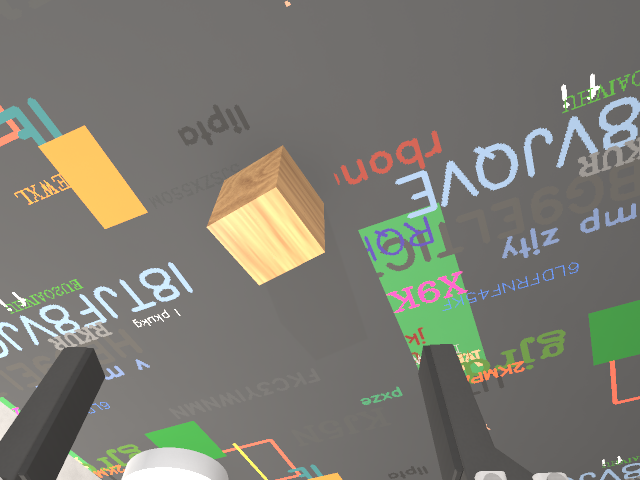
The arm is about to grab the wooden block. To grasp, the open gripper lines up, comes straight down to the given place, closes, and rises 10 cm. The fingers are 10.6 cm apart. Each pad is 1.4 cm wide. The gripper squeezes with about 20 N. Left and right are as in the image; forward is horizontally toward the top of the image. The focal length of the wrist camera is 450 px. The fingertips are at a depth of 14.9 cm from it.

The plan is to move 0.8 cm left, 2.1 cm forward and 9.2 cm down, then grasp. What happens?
It slips out as the fingers close.
